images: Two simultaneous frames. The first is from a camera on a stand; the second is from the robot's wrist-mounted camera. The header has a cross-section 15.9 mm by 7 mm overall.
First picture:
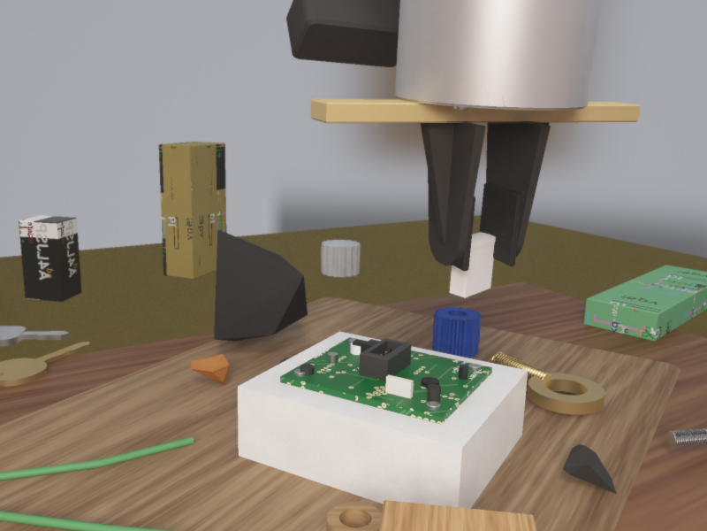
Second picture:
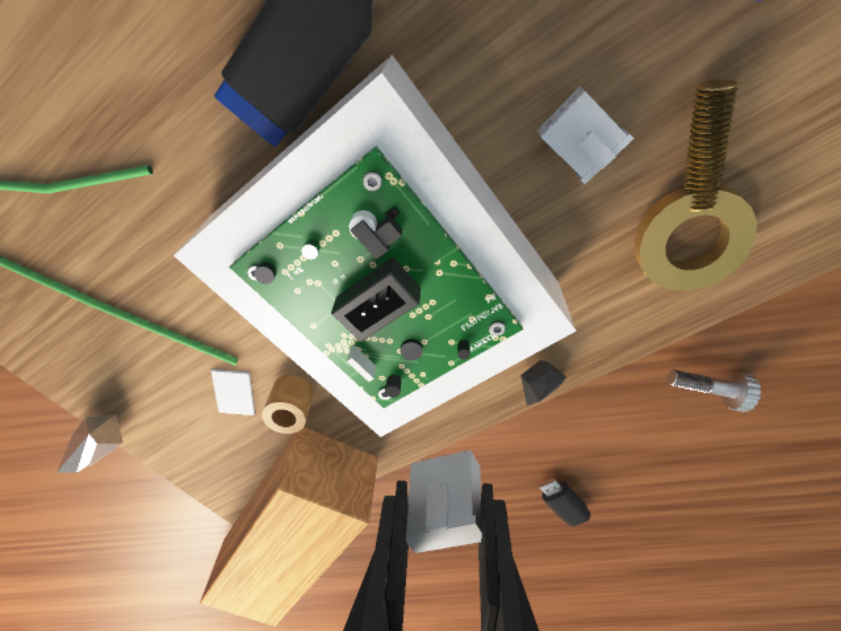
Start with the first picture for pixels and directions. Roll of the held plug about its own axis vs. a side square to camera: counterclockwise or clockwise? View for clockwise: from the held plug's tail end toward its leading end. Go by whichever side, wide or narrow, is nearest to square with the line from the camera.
clockwise
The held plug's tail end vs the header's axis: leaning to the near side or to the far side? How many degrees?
near side, 4°
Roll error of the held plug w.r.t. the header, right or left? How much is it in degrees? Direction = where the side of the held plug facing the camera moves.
left, 15°
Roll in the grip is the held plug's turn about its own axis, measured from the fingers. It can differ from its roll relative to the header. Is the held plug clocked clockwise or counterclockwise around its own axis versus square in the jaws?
counterclockwise
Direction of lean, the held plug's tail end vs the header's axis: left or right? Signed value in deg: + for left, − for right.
-1
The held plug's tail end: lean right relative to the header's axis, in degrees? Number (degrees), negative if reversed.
1
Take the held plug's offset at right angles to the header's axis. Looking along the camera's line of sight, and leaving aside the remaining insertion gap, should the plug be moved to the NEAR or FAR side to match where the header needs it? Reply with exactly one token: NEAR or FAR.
FAR
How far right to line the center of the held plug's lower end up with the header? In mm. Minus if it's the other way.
-29.8
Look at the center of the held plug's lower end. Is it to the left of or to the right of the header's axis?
right
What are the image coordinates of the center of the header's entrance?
[386, 348]
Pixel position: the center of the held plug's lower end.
[470, 291]
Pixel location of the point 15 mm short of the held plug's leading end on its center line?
[474, 250]
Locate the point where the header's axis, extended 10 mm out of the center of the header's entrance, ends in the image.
[387, 323]
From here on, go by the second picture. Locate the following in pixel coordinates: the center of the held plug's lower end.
[445, 463]
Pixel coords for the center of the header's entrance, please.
[374, 309]
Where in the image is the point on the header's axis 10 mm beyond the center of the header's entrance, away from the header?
[370, 331]
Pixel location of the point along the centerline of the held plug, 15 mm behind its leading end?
[444, 519]
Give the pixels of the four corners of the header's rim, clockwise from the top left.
[343, 315], [389, 284], [406, 303], [361, 332]
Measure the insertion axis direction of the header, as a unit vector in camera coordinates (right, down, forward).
[0.04, -0.56, 0.83]
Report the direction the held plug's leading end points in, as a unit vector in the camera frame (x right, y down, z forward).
[0.05, -0.62, 0.79]
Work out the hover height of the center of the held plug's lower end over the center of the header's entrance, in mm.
28.3 mm
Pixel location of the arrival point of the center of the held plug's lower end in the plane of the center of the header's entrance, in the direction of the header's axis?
[445, 386]
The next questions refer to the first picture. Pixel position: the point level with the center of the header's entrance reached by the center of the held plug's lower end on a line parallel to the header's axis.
[465, 366]
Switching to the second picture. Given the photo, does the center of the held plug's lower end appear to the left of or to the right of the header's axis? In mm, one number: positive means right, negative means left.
21.2
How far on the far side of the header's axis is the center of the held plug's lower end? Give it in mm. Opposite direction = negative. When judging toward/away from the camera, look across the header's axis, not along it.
24.9
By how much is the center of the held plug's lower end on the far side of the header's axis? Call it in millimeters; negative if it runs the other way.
24.9
